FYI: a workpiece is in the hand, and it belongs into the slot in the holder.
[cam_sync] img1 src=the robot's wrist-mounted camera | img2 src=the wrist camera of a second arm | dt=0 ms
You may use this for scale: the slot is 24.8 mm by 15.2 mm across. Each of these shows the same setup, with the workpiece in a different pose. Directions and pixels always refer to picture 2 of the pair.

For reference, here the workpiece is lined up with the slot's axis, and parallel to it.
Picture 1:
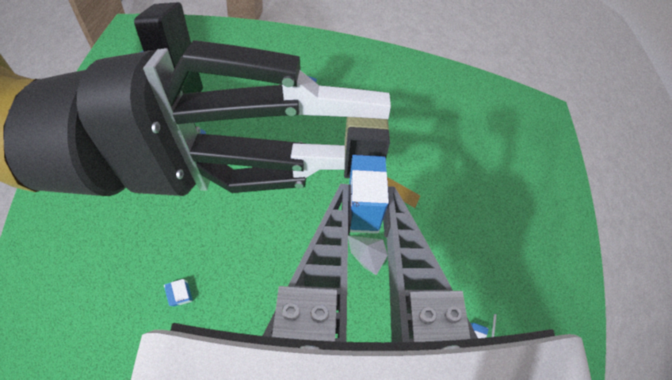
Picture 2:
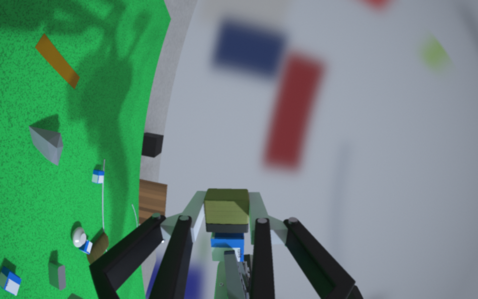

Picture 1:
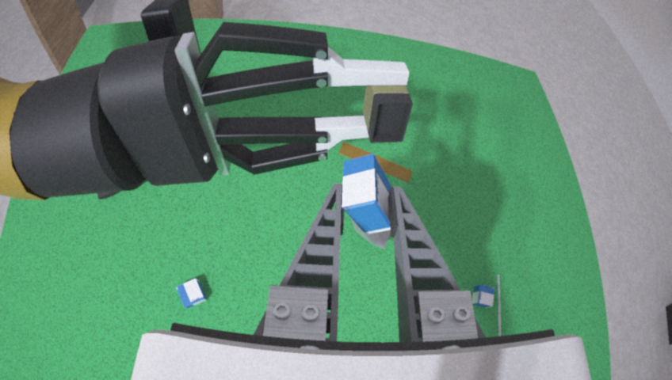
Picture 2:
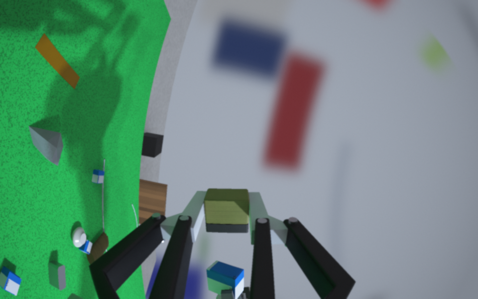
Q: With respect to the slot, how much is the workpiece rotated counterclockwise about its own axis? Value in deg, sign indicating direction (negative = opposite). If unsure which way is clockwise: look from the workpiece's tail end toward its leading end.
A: 27.7

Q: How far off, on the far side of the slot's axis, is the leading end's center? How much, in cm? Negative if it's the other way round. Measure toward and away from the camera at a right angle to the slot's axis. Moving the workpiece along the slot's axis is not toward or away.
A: -1.52

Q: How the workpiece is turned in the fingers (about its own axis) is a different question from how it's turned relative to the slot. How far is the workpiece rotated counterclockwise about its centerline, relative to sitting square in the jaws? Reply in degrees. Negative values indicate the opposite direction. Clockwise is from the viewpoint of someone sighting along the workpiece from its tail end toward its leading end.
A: 27.7

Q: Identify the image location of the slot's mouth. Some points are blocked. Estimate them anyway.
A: (227, 225)

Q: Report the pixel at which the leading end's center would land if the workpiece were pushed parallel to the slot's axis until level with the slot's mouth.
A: (223, 239)

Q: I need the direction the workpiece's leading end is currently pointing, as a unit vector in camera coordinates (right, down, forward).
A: [0.00, -1.00, -0.06]

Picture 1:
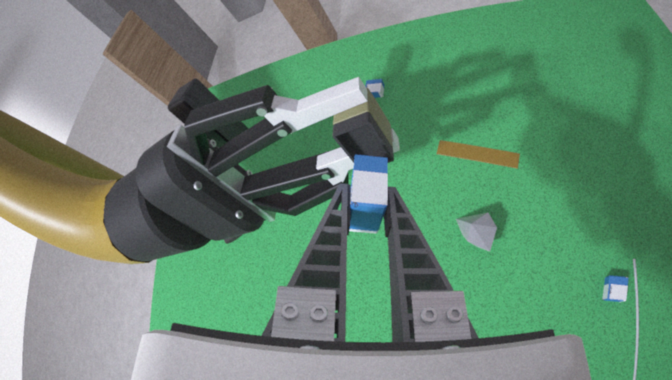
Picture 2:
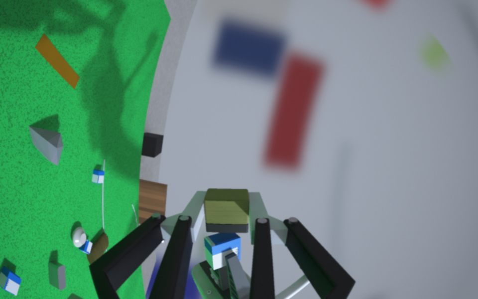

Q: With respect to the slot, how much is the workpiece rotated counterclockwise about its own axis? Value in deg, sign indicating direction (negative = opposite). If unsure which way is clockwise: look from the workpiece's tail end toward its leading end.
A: -32.2

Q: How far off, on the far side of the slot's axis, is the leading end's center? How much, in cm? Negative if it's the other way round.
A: -0.01

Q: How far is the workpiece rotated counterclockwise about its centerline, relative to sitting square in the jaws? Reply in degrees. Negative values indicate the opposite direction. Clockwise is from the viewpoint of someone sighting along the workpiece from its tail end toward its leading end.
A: 0.0

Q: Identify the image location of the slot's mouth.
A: (227, 225)

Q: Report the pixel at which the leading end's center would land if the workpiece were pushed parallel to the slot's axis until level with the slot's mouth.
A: (221, 225)

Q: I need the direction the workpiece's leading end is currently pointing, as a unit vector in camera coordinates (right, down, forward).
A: [0.01, -0.99, -0.14]

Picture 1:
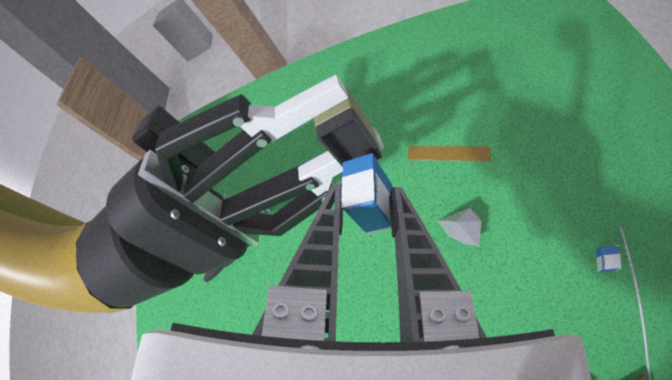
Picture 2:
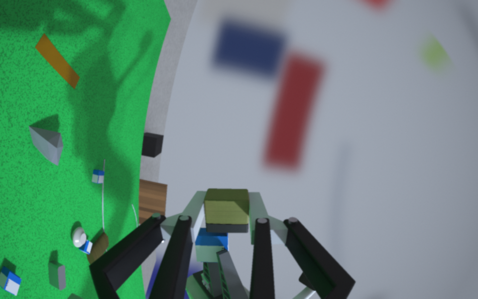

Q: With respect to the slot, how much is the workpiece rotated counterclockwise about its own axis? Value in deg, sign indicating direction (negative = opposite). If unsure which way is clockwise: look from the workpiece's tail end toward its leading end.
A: -1.6

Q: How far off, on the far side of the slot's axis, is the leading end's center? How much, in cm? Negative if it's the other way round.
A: 0.24

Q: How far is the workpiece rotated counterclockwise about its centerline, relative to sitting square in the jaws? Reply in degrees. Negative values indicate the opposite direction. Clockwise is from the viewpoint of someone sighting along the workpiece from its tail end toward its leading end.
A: 30.4

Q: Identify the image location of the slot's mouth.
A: (227, 225)

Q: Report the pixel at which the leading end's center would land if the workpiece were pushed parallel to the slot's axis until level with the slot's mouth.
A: (211, 223)

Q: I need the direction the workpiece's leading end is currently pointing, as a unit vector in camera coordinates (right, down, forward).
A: [-0.01, -1.00, -0.01]

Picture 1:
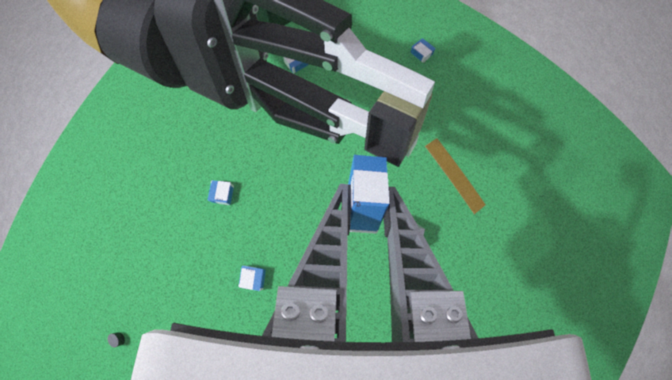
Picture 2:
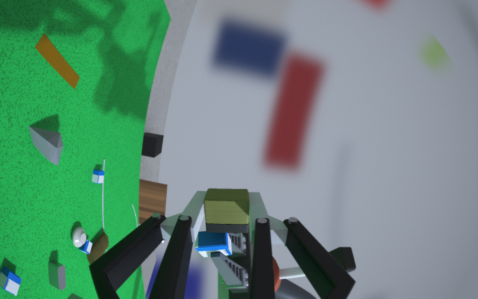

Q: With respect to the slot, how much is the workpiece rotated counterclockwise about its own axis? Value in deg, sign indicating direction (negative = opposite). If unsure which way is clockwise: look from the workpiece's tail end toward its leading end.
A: -2.6

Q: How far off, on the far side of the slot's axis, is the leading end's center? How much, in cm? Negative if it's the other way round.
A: -0.10

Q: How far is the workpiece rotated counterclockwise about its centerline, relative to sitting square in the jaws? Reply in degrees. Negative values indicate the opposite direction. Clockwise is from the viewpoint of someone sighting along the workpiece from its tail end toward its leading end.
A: -2.6

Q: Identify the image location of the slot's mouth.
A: (227, 225)

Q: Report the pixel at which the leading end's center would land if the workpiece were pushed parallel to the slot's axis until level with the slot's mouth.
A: (208, 226)

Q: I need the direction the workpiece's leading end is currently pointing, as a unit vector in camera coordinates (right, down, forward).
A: [-0.14, -0.75, -0.65]

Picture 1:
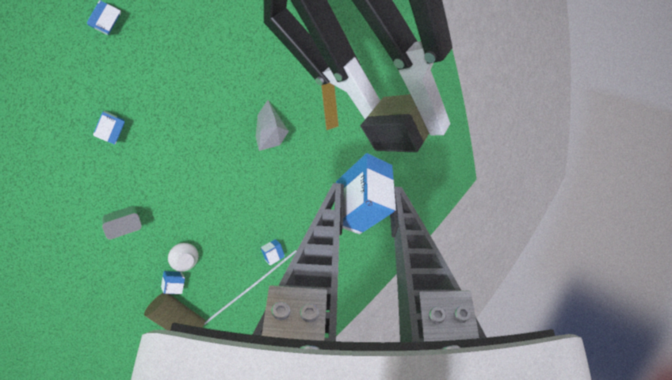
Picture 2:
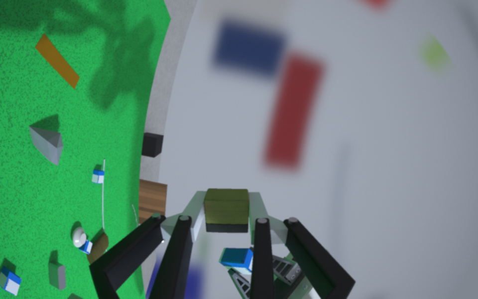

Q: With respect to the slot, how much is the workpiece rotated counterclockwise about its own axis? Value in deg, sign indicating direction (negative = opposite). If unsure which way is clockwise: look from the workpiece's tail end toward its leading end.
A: 23.3

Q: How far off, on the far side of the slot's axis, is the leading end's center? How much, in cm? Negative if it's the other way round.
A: -0.30

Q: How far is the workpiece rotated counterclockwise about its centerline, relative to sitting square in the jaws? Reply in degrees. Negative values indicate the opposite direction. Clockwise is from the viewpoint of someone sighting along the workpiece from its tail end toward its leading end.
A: -29.9

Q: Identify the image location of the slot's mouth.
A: (227, 225)

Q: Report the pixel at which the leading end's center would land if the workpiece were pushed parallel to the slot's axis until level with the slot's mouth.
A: (232, 227)

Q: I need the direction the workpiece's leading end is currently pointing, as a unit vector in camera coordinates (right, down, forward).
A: [-0.48, -0.79, -0.39]
